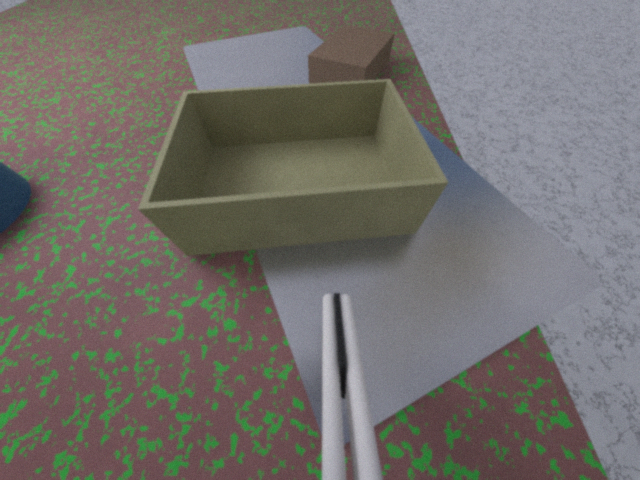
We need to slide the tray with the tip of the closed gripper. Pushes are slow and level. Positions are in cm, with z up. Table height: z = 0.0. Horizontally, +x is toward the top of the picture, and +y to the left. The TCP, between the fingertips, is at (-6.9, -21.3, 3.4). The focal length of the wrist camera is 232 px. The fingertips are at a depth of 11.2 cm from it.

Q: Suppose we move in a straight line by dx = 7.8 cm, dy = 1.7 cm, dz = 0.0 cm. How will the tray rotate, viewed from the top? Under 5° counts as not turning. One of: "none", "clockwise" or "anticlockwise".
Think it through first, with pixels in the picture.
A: The push goes from (336, 306) to (306, 188).
In the picture, it goes mostly up.
The center of mass is at (297, 168). Projected to the push's height, it's at (295, 151).
The push's line passes through the center of mass.
Pushing up, through the center of mass, slides it with almost no turn.
Answer: none

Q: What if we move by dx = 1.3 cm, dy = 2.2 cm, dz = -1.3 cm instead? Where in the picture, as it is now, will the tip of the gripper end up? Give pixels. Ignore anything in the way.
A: (294, 288)

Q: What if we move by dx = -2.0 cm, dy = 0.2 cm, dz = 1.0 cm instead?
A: (334, 349)

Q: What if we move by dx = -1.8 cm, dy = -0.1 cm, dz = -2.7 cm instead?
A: (336, 353)

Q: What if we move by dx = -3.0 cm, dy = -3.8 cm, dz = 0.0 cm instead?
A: (431, 378)

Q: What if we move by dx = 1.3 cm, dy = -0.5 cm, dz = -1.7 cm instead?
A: (342, 291)

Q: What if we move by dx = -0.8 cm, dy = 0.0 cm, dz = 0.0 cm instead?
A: (336, 322)
